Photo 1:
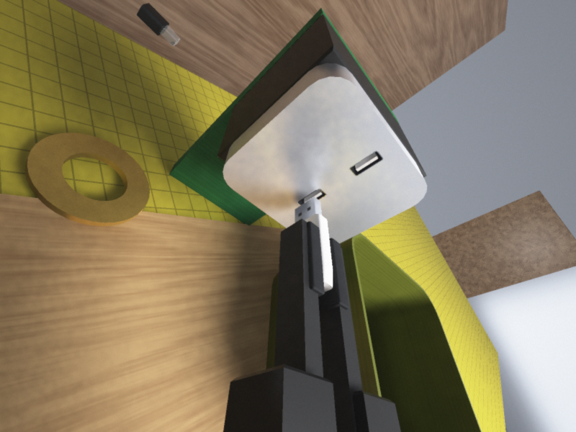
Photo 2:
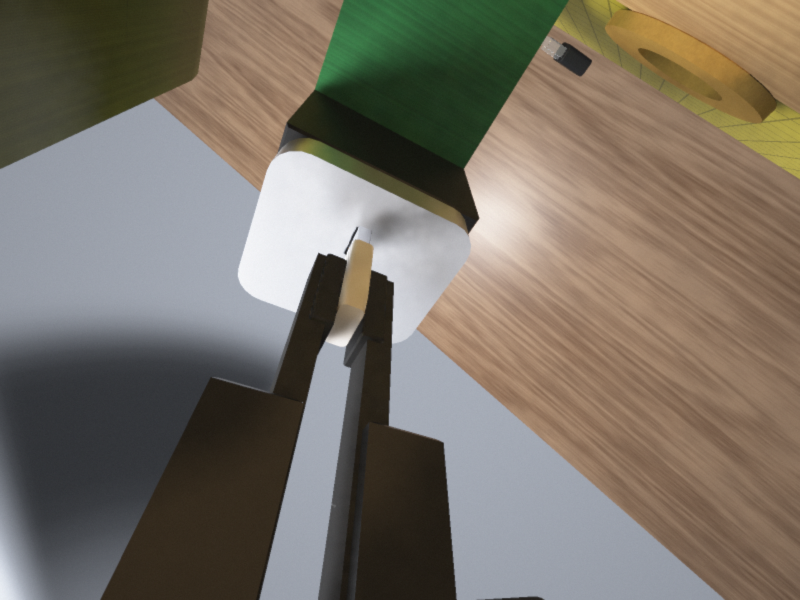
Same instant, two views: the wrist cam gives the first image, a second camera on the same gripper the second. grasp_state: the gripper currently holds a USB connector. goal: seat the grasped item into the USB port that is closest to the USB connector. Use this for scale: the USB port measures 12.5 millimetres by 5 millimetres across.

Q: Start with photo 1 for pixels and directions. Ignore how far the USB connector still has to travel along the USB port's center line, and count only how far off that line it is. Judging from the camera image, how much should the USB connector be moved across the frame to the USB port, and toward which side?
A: 2 mm toward the right
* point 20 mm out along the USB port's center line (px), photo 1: (314, 231)
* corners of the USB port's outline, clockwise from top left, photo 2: (356, 226), (370, 232), (356, 258), (343, 253)
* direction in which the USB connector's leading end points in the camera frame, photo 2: [0.01, -0.64, 0.77]
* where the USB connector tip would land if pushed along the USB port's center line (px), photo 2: (360, 237)

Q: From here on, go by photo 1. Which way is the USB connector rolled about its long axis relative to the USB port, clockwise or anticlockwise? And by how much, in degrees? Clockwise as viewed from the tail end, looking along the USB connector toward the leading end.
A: anticlockwise, 1 deg

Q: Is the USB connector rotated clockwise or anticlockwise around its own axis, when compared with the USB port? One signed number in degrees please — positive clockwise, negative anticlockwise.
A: -1
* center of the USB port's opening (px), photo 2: (356, 243)
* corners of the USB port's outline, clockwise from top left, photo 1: (298, 202), (319, 188), (326, 194), (305, 207)
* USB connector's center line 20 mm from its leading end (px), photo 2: (353, 274)
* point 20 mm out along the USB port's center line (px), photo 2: (350, 275)
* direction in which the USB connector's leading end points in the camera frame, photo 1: [0.02, -0.72, 0.69]

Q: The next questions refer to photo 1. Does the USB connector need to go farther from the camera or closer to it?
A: Closer to the camera, by 2 mm.

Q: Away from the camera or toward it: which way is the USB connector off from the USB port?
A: away
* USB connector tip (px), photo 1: (307, 205)
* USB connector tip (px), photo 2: (359, 241)
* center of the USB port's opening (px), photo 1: (312, 198)
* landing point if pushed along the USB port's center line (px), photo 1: (307, 201)

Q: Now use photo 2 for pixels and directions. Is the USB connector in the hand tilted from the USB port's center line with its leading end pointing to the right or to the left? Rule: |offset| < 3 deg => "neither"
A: neither

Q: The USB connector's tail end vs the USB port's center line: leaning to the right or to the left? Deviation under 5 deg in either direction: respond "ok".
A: ok

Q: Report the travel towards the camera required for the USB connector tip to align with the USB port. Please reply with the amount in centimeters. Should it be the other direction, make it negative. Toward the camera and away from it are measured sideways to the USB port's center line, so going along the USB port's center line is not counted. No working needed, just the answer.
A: -0.3

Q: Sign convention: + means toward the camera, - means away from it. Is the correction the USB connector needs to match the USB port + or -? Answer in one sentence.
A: The correction is -.
